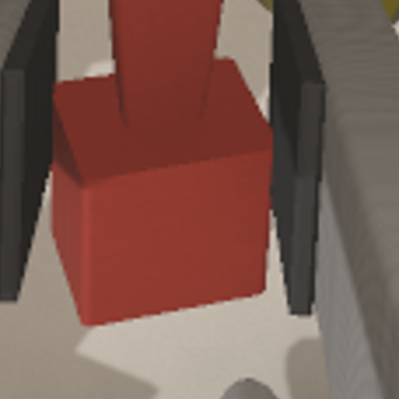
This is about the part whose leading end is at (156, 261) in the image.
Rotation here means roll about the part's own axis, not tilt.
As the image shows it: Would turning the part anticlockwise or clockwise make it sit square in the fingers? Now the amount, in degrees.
Clockwise, 18°
